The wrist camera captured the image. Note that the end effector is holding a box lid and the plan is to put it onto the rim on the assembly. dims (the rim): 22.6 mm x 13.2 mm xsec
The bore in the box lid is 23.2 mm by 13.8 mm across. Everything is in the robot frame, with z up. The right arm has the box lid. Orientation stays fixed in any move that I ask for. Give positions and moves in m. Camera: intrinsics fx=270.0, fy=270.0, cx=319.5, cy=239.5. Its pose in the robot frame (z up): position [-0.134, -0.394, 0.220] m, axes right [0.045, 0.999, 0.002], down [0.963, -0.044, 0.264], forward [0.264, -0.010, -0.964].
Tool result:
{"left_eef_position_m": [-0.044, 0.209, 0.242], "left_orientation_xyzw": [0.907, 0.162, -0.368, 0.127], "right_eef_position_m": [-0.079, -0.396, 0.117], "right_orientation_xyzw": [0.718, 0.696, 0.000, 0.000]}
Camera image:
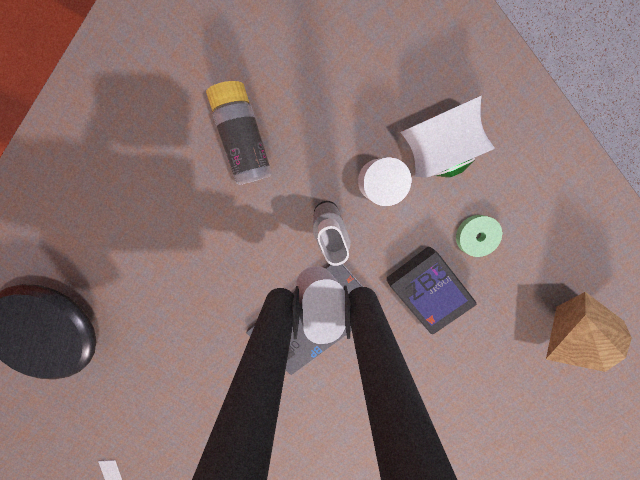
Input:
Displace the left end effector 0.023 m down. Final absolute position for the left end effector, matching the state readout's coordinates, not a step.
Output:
[-0.044, 0.209, 0.219]
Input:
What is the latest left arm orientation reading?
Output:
[0.907, 0.162, -0.368, 0.127]
